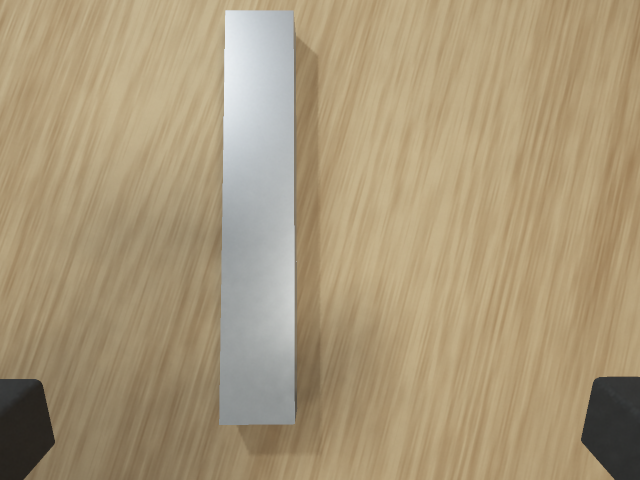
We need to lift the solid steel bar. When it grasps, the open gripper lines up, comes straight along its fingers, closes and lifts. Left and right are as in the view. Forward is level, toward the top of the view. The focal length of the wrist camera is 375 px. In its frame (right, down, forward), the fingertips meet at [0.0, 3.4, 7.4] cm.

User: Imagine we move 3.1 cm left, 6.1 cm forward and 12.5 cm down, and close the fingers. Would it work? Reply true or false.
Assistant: true

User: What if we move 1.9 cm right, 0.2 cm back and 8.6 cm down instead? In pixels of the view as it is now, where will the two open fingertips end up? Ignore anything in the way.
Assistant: [238, 343] and [486, 343]

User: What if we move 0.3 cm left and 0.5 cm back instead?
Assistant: [33, 436] and [571, 434]

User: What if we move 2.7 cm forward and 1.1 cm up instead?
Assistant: [13, 271] and [621, 269]

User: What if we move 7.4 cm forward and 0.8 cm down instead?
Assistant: [95, 74] and [541, 74]

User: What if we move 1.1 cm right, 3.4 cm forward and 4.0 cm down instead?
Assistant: [185, 250] and [521, 249]

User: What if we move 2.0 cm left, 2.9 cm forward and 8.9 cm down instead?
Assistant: [154, 270] and [393, 269]
